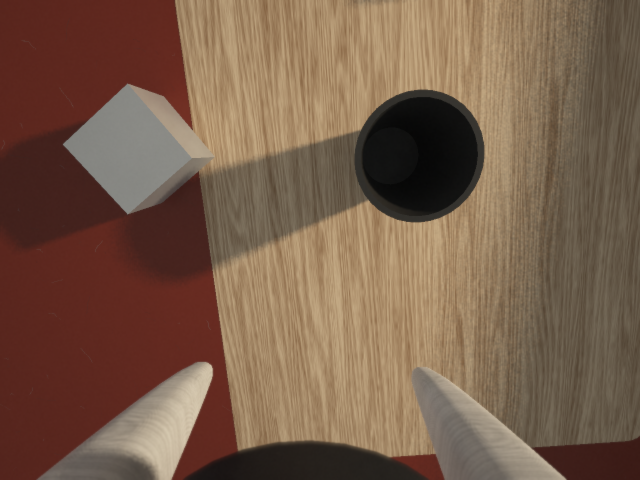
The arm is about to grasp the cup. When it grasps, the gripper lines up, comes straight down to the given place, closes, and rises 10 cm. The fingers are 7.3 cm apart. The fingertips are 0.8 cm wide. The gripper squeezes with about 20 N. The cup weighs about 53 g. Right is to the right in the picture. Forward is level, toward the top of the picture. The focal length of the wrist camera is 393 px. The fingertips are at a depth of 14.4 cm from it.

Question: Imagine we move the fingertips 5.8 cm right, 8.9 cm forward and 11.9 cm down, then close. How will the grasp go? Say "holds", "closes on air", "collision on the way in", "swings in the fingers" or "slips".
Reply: holds

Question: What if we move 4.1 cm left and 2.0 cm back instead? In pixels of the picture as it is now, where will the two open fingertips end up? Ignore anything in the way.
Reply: [107, 420] and [301, 424]

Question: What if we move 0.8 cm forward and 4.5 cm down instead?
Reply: [236, 304] and [390, 308]
